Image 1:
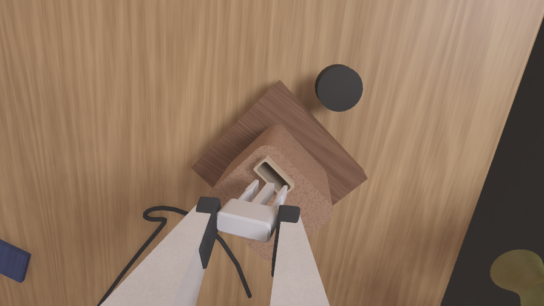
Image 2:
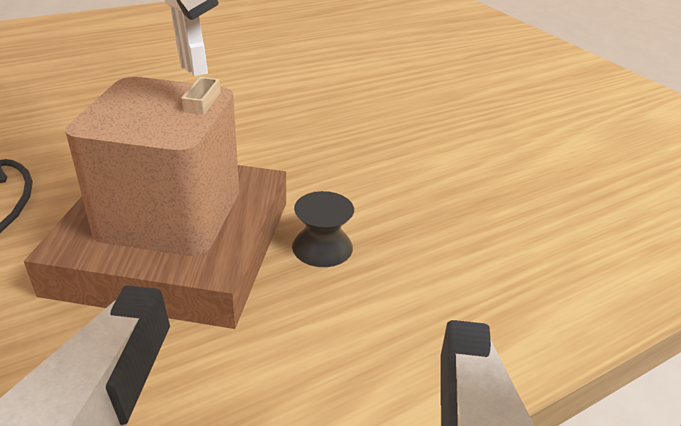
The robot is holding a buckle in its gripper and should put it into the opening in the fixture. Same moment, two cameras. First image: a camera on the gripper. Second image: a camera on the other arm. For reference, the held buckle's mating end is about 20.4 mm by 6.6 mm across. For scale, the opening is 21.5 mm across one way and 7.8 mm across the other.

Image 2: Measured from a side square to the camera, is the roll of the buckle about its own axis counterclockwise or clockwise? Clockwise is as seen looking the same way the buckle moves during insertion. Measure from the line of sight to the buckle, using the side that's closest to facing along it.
counterclockwise
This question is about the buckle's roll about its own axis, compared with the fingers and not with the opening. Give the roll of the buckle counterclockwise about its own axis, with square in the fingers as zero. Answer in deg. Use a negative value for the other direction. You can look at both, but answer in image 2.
-1.3
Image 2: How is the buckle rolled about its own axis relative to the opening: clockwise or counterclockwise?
counterclockwise
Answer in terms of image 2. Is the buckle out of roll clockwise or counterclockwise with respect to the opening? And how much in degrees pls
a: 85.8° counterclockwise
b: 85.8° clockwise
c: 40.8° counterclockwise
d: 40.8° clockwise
c
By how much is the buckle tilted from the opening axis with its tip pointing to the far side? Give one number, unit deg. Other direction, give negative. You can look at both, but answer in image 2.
-9.4
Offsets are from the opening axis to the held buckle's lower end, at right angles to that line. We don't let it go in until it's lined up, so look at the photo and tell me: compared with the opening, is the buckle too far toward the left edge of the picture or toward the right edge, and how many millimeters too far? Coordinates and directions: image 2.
Toward the left edge, 2.2 mm
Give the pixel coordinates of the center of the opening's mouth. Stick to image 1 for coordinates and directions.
(273, 178)
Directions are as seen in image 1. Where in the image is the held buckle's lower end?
(270, 188)
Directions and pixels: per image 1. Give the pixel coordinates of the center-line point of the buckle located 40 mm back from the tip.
(244, 224)
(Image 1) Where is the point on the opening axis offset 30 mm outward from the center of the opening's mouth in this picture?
(267, 202)
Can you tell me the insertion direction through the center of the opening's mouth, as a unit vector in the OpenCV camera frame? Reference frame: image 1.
[0.11, -0.30, 0.95]
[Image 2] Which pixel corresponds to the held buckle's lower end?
(194, 70)
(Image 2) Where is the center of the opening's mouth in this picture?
(201, 88)
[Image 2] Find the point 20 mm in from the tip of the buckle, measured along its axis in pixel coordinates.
(186, 25)
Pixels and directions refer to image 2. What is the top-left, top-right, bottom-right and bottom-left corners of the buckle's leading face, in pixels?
(180, 67), (194, 65), (208, 73), (193, 76)
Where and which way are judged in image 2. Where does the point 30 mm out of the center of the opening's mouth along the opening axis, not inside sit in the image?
(194, 24)
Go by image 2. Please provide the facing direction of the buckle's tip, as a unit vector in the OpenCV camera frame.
[0.05, 0.88, 0.48]
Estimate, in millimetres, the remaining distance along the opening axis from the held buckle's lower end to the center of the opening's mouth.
8.9 mm
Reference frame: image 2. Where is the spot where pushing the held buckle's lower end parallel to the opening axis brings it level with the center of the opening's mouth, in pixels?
(196, 88)
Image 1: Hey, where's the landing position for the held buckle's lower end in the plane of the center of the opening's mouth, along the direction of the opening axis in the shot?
(272, 181)
